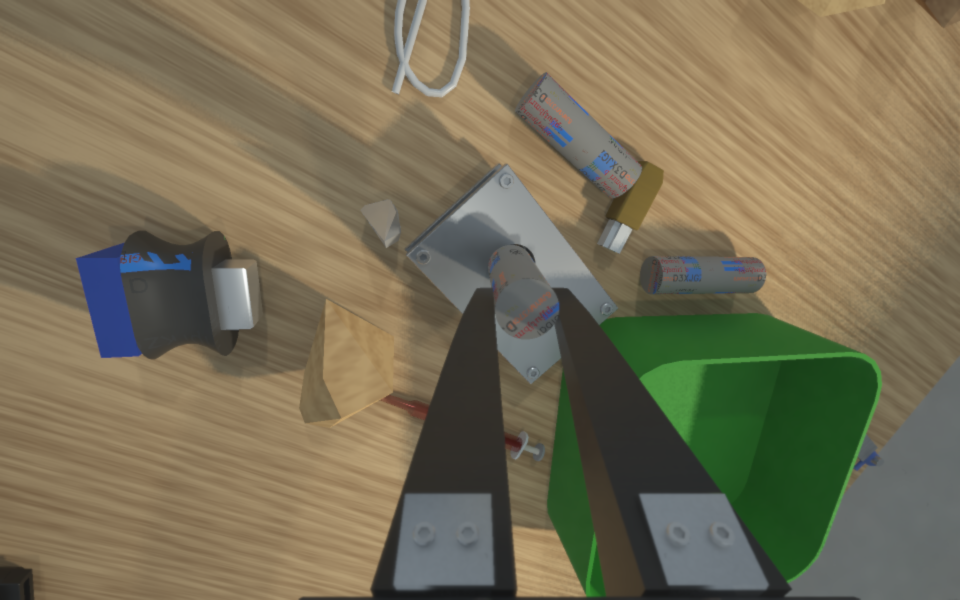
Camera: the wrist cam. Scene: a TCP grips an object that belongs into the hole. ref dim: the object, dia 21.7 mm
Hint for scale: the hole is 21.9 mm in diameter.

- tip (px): (510, 267)
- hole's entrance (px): (514, 266)
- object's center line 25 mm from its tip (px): (515, 279)
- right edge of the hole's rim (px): (535, 265)
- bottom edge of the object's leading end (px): (509, 288)
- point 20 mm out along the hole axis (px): (527, 276)
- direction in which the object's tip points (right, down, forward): [0.00, -0.29, 0.96]
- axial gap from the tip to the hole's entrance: 2.2 mm
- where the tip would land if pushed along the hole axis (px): (509, 265)
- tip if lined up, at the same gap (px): (515, 267)
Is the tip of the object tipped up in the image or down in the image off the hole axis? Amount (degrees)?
1 degree down
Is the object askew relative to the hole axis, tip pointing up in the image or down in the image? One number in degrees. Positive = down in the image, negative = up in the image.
1
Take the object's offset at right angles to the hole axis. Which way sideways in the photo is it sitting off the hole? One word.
left
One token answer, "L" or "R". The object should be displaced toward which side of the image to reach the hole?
R
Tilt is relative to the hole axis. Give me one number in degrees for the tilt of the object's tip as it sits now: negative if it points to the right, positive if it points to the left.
-11°
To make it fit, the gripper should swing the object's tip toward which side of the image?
Left
